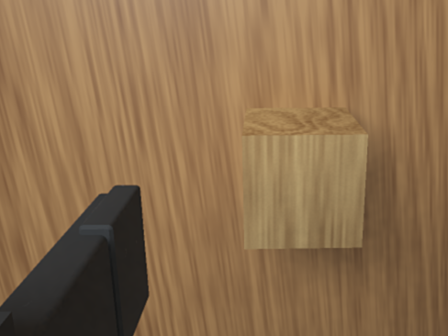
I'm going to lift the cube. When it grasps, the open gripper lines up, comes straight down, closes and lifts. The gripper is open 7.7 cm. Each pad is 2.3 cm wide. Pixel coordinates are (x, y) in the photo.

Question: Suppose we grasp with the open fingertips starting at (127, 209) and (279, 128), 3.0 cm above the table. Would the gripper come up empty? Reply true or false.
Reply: true
